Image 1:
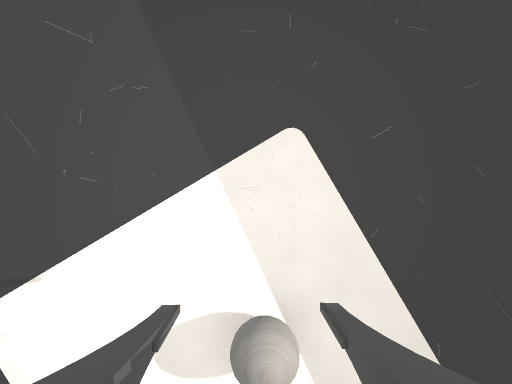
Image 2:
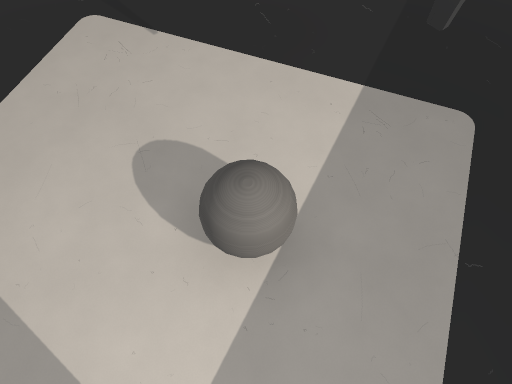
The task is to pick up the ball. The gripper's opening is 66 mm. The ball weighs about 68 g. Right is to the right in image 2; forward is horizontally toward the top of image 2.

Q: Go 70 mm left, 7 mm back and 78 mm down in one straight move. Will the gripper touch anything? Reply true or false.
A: false
